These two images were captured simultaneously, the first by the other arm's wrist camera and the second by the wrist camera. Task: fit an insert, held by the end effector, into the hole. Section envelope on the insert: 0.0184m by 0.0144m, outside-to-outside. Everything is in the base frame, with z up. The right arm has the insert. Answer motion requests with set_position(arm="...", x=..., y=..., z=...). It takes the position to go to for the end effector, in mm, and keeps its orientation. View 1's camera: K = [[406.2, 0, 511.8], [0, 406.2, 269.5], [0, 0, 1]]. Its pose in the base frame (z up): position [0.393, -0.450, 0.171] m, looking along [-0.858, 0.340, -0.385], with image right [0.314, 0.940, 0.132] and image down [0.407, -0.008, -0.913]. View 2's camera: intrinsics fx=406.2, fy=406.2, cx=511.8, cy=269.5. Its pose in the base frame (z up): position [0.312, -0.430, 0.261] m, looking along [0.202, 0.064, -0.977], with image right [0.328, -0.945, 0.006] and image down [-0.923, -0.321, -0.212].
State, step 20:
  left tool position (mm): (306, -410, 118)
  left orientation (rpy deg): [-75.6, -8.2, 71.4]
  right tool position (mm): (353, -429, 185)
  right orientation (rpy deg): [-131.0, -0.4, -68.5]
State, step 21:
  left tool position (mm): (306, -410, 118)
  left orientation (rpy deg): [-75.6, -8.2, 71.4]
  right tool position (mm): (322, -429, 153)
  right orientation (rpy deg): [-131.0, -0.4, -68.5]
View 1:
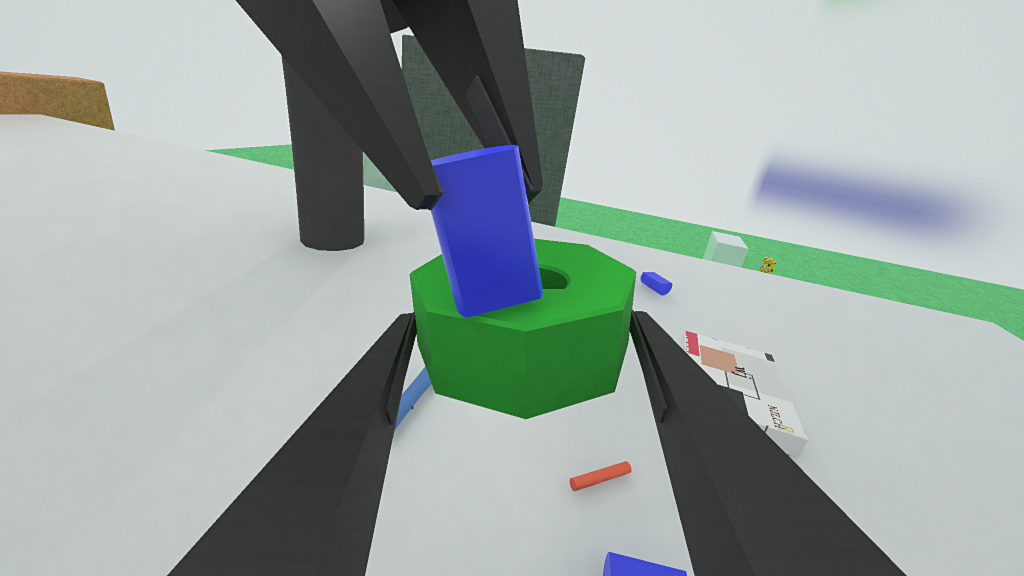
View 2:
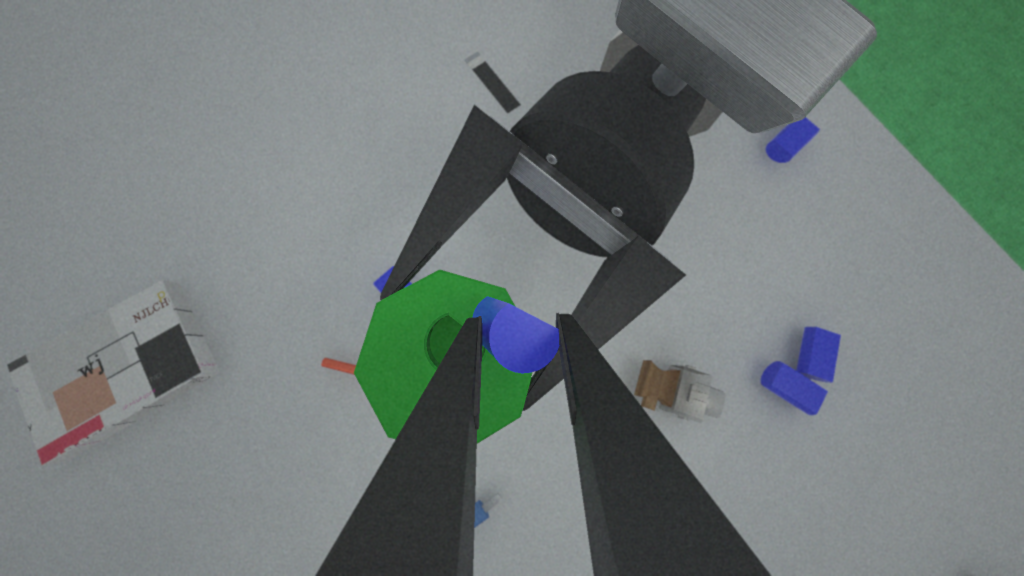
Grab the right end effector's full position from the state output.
(322, -429, 153)
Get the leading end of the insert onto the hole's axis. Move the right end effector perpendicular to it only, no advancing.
set_position(arm="right", x=311, y=-418, z=154)
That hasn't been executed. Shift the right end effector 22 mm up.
set_position(arm="right", x=322, y=-429, z=175)
